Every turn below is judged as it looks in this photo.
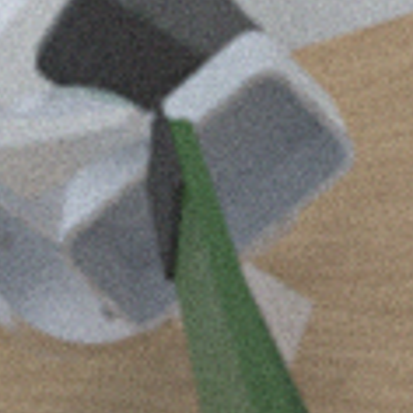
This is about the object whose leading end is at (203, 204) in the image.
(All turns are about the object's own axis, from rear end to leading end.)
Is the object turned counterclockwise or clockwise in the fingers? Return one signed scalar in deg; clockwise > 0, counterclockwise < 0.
13
